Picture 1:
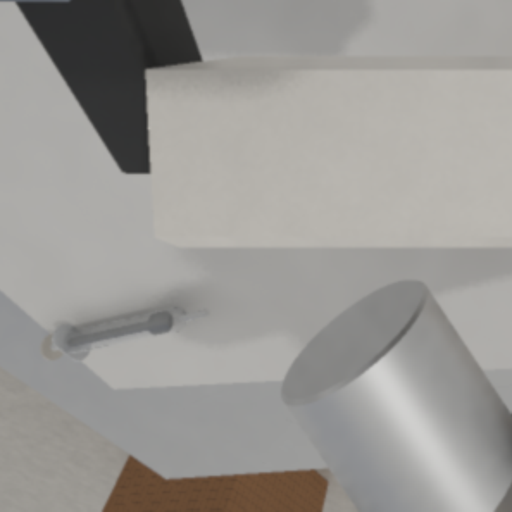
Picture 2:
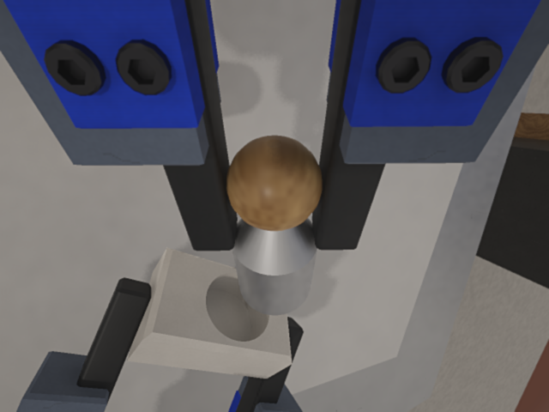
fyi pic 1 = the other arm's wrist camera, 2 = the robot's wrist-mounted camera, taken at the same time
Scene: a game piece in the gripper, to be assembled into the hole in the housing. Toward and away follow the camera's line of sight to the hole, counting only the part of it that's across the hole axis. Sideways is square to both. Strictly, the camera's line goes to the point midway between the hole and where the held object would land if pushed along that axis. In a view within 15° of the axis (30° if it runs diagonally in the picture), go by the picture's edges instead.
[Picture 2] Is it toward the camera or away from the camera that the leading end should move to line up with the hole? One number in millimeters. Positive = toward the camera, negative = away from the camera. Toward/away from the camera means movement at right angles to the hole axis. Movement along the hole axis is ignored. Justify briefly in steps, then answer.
Picture 2: leading end at (275, 280), hole at (239, 304)
Picture 1: leading end at (353, 333), hole at (379, 206)
Let g be the gap along the axis, d the offset away from picture 2's camera, and s the offset downward in picture 2
s ≈ 2.3 mm
In picture 2 it looks 13.1 mm out along the axis: 0.62 g + 0.79 d - 0.01 s = 13.1
In picture 1 it looks 16.6 mm out along the axis: 0.95 g - 0.23 d + 0.19 s = 16.6
Solving: g = 17.7 mm, d = 2.7 mm
Final answer: 2.7

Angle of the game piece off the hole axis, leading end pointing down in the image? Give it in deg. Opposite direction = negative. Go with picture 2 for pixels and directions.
22

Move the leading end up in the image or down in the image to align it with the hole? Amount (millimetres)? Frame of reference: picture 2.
Up, 2.3 mm

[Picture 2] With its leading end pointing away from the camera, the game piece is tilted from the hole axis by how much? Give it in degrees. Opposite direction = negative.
26
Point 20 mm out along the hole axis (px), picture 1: (380, 353)
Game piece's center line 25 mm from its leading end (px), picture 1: (455, 485)
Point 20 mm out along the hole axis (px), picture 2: (269, 275)
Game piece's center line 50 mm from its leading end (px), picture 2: (274, 152)
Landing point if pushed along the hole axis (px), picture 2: (248, 305)
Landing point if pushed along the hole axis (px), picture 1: (351, 204)

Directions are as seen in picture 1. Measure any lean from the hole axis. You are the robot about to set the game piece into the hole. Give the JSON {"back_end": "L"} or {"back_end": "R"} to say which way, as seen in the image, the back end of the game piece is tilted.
{"back_end": "R"}

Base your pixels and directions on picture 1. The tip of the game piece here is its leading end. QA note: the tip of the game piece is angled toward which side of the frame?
Left
